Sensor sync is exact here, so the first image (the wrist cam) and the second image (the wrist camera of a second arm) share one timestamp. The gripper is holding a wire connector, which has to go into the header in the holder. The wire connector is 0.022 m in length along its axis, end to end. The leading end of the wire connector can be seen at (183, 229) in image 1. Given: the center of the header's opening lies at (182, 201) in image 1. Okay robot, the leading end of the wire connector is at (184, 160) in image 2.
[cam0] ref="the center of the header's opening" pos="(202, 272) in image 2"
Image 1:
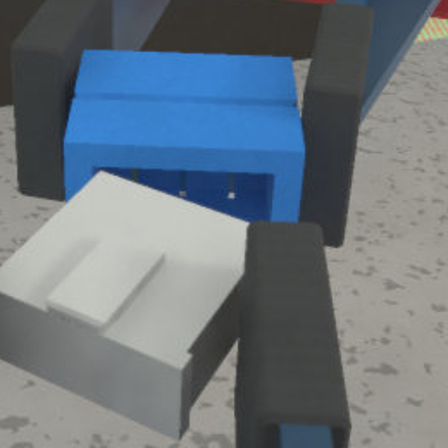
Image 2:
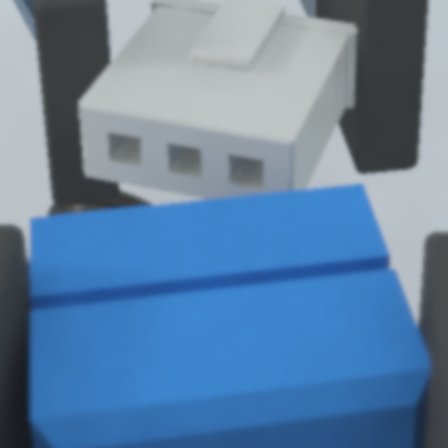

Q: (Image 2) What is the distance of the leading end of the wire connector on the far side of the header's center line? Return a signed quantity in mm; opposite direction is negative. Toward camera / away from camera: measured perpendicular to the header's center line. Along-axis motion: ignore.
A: -4

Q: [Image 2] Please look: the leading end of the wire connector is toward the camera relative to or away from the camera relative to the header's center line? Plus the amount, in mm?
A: Toward, 4 mm

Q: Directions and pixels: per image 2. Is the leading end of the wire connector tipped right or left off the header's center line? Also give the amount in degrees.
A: Left, 27 deg

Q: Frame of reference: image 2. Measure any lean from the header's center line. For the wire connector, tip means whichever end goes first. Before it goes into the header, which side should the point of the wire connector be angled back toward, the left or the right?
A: It should be angled back toward the right.

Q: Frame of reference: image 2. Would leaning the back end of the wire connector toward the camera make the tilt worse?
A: No

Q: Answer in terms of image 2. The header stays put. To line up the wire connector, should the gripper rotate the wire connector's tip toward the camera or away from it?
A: Rotate the tip 3° away from the camera.

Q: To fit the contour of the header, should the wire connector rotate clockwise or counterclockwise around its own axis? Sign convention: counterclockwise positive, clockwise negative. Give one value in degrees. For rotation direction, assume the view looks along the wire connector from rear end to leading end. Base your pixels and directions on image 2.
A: 0

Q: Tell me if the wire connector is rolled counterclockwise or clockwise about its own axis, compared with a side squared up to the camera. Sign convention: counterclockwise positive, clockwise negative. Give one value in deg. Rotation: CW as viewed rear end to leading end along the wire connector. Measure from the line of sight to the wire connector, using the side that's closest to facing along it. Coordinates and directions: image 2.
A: -28
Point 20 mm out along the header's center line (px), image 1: (178, 319)
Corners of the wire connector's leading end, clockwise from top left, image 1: (102, 169), (274, 230), (269, 292), (102, 229)
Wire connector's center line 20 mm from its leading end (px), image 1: (85, 346)
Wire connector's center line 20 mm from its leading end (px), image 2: (251, 54)
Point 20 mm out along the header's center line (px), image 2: (179, 143)
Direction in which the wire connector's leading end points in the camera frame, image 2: [-0.28, 0.46, -0.85]
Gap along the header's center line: 11 mm
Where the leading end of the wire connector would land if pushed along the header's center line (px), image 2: (197, 233)
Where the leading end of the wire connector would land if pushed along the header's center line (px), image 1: (185, 171)
